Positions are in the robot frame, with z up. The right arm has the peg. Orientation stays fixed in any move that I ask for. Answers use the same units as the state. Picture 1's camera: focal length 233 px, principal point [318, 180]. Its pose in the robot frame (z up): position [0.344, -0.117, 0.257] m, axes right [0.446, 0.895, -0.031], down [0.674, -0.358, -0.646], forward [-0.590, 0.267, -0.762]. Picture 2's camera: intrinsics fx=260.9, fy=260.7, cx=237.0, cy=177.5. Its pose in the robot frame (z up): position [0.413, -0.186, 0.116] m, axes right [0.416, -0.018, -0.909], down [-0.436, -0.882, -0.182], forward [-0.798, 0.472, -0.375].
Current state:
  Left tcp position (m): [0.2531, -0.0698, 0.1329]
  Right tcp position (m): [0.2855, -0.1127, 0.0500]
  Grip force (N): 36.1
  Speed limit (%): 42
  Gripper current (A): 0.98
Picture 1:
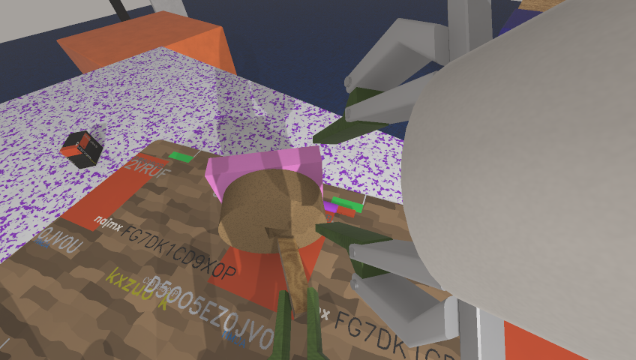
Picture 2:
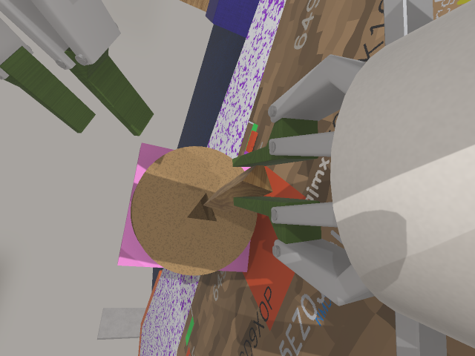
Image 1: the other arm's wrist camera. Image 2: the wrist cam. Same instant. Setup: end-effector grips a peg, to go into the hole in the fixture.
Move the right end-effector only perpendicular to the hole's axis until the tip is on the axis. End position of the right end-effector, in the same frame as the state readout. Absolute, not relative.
[0.2832, -0.1197, 0.0571]

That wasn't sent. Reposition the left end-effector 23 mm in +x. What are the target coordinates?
[0.2761, -0.0698, 0.1329]
